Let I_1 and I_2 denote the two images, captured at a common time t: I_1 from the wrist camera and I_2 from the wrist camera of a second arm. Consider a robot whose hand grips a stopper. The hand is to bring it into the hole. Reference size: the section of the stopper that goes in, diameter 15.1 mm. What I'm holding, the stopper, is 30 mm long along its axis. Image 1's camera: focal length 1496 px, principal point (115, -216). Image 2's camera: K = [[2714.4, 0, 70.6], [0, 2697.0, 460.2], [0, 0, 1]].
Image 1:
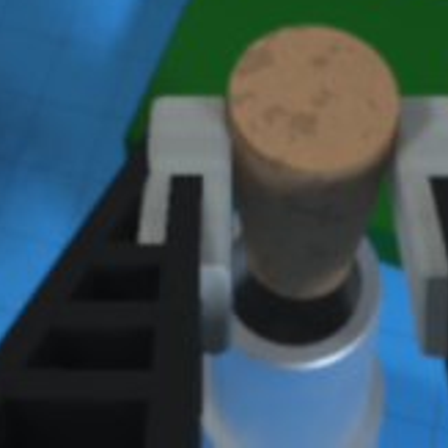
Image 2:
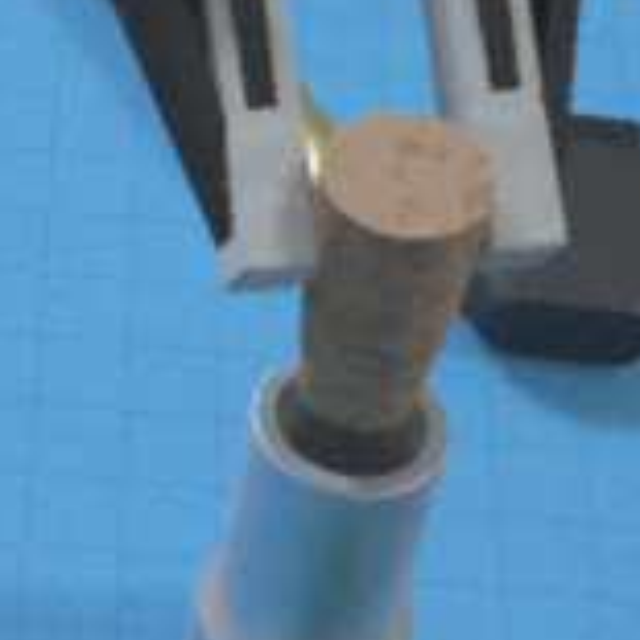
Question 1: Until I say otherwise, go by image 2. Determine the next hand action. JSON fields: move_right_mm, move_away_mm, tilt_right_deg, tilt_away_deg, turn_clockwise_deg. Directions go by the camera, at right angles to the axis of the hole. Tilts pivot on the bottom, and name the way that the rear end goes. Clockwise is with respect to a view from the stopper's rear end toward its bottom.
{"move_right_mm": 0.3, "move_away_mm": 0.9, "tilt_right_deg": 1, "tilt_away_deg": 3, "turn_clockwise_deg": 0}
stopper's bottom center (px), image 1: (298, 246)
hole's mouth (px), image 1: (291, 278)
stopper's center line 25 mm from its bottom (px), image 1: (310, 121)
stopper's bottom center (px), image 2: (358, 383)
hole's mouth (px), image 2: (351, 418)
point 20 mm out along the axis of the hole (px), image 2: (387, 279)
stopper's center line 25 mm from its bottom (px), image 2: (399, 208)
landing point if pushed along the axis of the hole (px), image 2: (347, 424)
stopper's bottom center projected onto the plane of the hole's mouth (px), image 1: (297, 271)
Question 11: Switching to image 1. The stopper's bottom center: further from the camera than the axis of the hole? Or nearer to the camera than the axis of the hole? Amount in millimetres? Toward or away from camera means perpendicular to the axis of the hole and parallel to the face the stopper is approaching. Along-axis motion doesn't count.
further, 0.8 mm
